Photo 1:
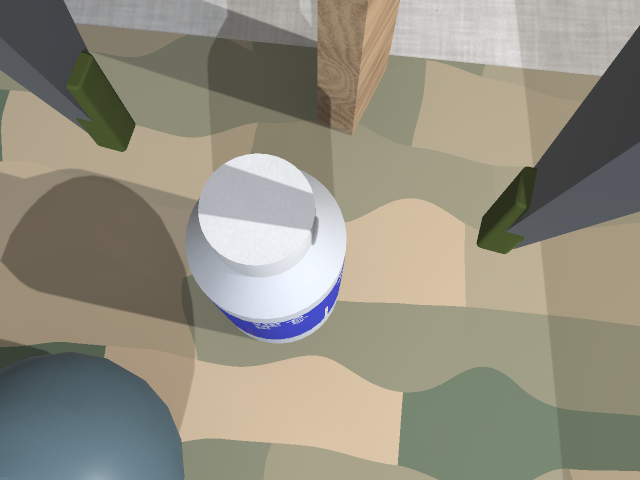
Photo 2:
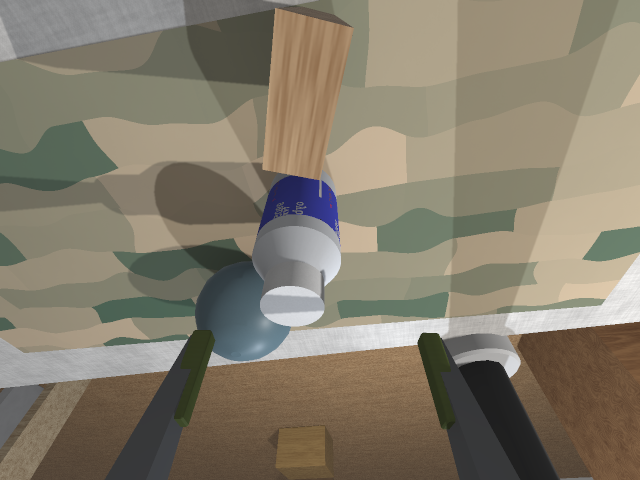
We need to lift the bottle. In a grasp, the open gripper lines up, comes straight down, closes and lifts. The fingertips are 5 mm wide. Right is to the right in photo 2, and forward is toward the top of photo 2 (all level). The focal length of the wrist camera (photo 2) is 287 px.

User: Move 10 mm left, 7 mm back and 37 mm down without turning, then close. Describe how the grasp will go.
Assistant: It's held firmly, and lifts cleanly.
